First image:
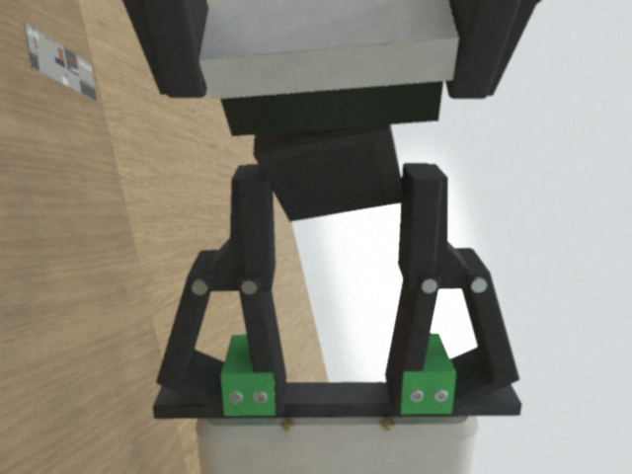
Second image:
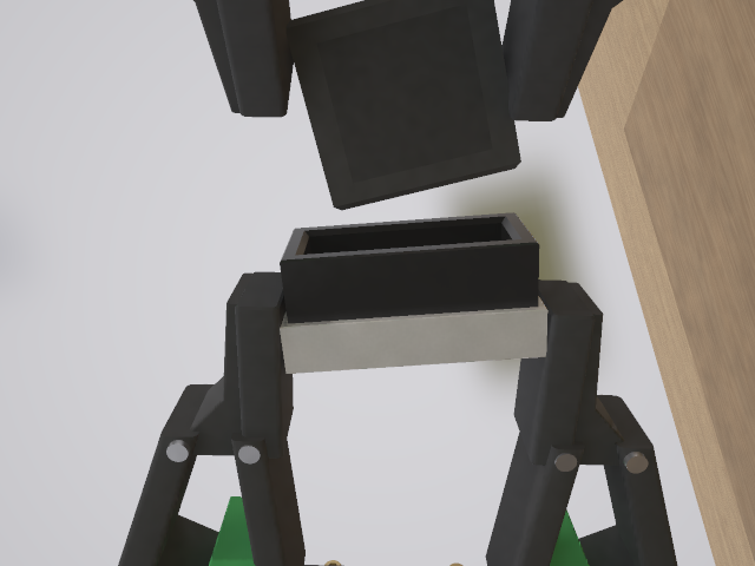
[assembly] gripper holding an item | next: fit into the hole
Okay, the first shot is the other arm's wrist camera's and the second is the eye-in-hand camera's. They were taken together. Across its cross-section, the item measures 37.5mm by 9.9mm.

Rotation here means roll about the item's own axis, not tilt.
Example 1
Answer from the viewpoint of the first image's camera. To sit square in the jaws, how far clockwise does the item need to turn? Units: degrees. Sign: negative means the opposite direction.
0
